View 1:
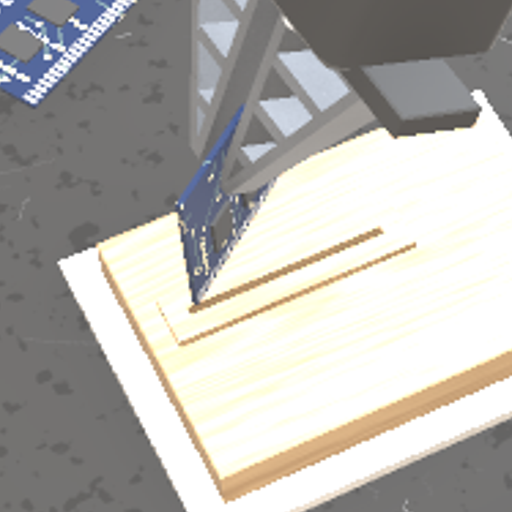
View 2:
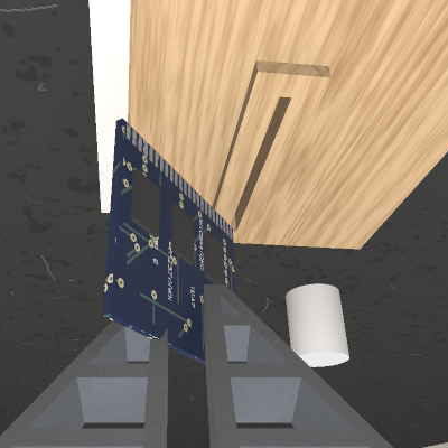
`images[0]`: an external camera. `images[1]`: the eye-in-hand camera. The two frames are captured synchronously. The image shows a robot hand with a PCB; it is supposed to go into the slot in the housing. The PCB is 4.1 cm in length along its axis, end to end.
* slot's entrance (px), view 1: (286, 270)
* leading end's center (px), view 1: (245, 225)
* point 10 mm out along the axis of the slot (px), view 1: (284, 246)
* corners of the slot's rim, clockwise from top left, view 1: (186, 307), (380, 225), (384, 233), (190, 315)
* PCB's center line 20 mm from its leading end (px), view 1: (239, 177)
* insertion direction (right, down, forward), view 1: [-0.02, 0.50, 0.86]
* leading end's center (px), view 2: (183, 182)
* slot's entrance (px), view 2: (253, 177)
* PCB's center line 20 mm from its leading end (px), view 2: (184, 259)
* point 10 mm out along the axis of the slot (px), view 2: (256, 214)
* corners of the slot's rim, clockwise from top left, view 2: (279, 96), (291, 97), (236, 232), (227, 231)
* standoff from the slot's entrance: 0.2 mm
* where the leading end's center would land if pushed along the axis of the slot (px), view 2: (183, 181)
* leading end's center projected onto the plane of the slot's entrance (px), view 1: (245, 226)

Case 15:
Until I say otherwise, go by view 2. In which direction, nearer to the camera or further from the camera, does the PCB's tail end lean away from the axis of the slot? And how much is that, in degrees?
0 degrees

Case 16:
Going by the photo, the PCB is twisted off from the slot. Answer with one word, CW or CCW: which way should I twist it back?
CW

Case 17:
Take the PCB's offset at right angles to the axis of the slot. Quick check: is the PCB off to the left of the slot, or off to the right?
It's off to the left.

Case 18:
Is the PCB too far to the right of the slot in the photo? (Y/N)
N

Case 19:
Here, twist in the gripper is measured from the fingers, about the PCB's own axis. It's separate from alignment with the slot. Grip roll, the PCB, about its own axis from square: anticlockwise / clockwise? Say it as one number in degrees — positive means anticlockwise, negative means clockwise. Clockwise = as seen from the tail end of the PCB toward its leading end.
31

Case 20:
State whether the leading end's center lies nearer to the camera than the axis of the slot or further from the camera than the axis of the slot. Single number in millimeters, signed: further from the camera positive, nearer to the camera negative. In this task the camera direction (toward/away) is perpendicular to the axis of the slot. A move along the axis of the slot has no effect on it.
0.1

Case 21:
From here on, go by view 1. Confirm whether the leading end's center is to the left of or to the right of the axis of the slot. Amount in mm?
left, 8.3 mm

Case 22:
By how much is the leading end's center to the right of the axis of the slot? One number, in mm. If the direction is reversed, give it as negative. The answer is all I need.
-8.3
